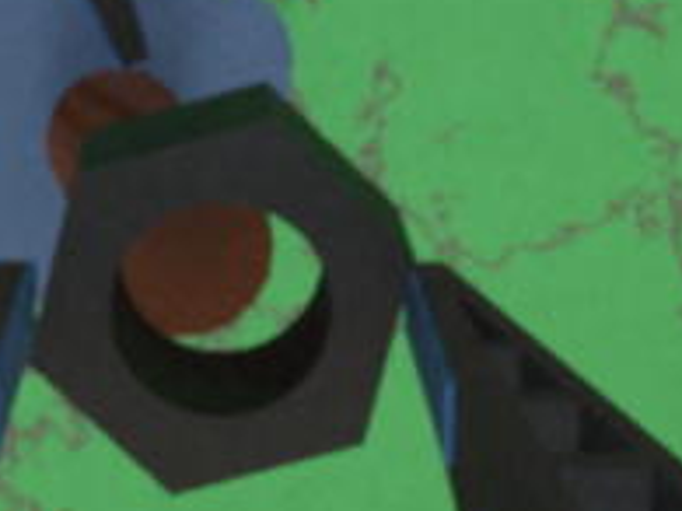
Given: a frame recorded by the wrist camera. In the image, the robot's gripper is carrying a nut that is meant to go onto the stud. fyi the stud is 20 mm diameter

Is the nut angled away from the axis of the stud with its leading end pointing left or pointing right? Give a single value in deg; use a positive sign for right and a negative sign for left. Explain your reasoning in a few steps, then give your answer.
Leading end at (220, 254)
10 mm back along its center line: (220, 286)
If it were straight, that would be at (240, 284)
The difference has a component of 19.7 px left
At about 10.31 px/mm, that's 19.7 / 10.31 = 1.9 mm
Its rear end leans asin(1.9 / 10) = 11° that way, so its leading end points right
=> 11
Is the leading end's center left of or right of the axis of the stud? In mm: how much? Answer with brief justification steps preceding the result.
Leading end at (220, 254), stud at (186, 252)
Gap along the axis ≈ 9.4 mm
Pushed straight on, it lands at (203, 228)
Its miss has a component of 16.8 px right
Scale that way ≈ 9.29 px/mm
Offset = 16.8 / 9.29 = 1.8 mm
=> Right, 1.8 mm
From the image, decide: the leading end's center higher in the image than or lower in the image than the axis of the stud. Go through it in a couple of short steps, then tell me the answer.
Leading end at (220, 254), stud at (186, 252)
Gap along the axis ≈ 9.4 mm
Pushed straight on, it lands at (203, 228)
Its miss has a component of 23.0 px up in the image
Scale that way ≈ 9.15 px/mm
Offset = 23.0 / 9.15 = 2.5 mm
=> Higher
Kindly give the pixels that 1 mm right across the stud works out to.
9.3
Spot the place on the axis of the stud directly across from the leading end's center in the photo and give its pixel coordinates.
(203, 279)
